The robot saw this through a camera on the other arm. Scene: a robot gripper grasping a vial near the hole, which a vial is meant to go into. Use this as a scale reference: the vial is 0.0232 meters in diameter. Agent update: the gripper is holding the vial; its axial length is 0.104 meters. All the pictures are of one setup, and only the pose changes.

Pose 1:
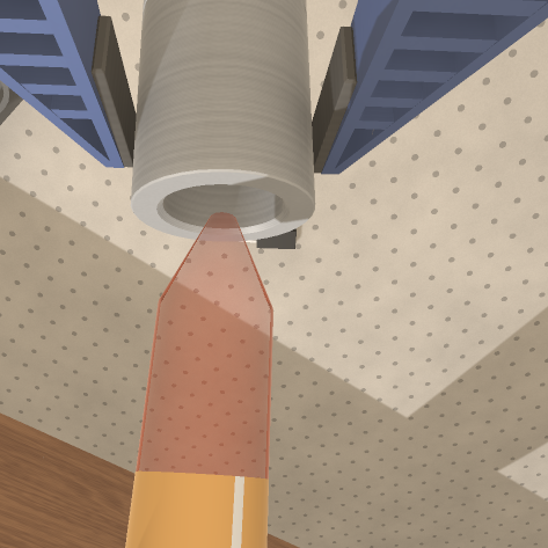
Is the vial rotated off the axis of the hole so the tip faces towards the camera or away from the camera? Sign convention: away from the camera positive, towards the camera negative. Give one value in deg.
9

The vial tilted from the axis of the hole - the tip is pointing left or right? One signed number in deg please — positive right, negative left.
4

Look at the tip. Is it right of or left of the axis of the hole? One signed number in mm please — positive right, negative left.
-0.1

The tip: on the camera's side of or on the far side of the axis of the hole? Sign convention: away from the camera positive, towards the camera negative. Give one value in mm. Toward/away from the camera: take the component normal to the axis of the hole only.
-0.8

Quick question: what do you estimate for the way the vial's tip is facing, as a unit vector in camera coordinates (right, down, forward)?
[0.05, -0.91, 0.41]

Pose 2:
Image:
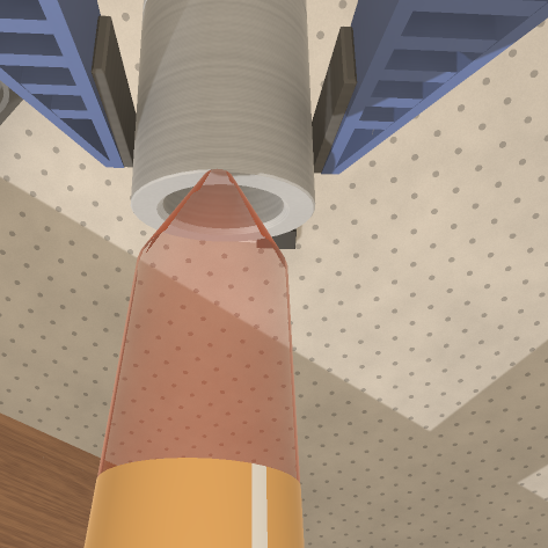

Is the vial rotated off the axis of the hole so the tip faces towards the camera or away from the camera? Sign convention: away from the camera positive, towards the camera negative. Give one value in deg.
22

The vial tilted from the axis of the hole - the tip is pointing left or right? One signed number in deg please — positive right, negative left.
2

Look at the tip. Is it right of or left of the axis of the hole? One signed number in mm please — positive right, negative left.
-1.1

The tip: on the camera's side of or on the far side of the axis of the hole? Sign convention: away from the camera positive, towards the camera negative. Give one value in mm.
-20.5

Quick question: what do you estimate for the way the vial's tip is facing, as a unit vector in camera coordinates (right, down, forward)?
[0.01, -0.79, 0.61]

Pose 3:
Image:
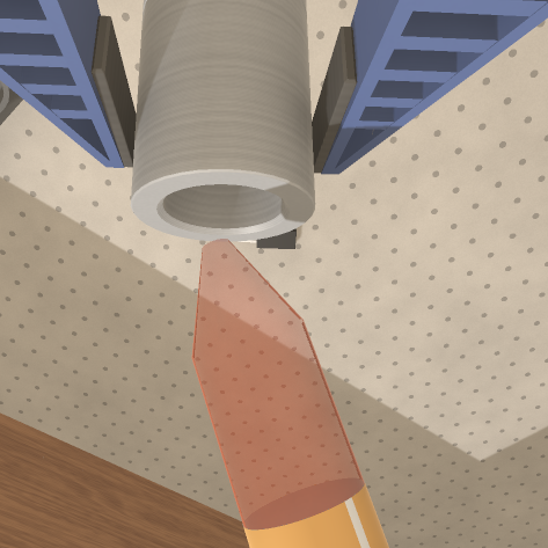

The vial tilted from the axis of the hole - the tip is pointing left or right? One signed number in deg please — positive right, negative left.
-19

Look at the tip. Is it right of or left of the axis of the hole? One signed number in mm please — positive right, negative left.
-1.6

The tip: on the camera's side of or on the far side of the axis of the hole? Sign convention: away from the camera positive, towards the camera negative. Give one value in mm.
-4.4

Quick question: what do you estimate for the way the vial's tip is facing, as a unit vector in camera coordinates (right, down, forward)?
[-0.32, -0.91, 0.25]
